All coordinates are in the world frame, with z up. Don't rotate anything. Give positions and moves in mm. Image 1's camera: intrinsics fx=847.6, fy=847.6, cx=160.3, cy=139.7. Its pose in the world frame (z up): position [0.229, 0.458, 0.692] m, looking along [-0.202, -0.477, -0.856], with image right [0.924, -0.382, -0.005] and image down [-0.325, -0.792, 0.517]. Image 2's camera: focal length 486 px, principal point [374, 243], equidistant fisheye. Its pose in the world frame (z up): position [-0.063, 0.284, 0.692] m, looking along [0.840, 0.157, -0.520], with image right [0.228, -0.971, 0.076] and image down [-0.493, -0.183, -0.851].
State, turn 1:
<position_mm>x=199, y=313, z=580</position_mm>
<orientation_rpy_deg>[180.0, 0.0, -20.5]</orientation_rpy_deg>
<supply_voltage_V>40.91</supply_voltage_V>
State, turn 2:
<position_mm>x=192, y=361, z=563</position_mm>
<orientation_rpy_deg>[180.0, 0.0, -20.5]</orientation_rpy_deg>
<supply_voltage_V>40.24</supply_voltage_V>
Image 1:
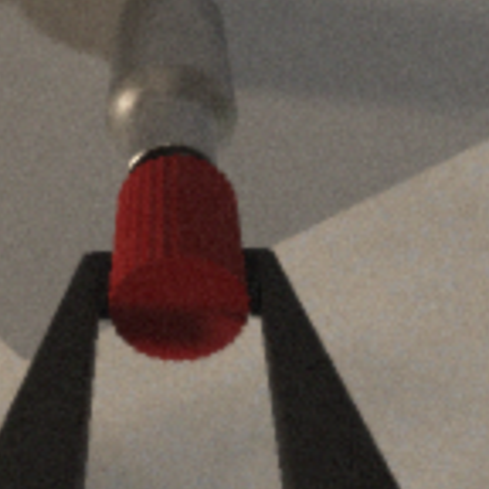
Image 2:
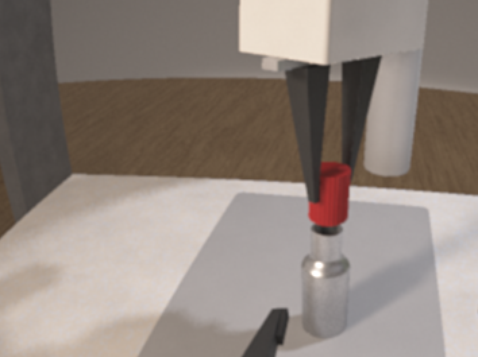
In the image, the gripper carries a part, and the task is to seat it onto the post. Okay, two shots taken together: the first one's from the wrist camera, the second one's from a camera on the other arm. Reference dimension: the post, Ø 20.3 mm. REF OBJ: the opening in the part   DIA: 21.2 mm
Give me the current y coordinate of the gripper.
361 mm
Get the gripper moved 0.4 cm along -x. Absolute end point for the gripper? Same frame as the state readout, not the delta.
x=188, y=361, z=563
